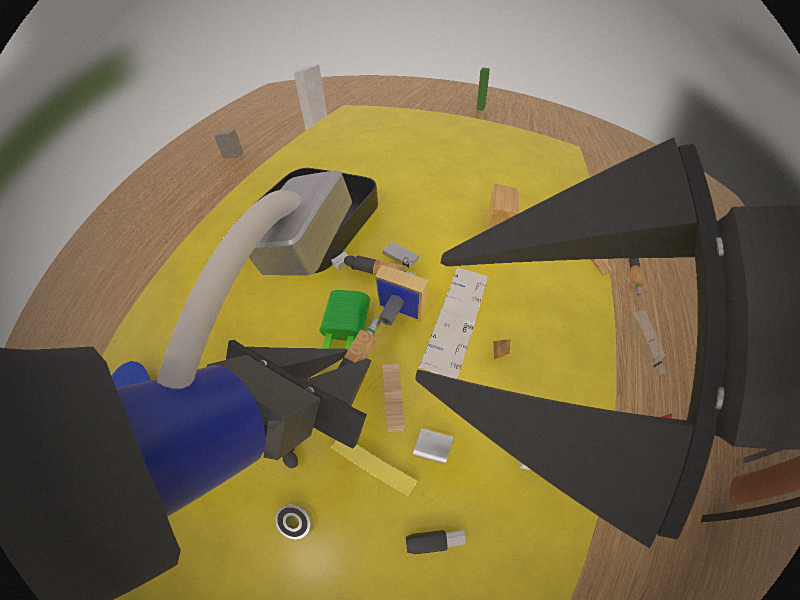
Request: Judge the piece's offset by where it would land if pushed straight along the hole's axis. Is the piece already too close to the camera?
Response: No
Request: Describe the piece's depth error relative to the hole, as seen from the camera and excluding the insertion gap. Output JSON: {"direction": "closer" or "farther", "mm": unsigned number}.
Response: {"direction": "farther", "mm": 3}
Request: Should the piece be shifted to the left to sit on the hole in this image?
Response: No
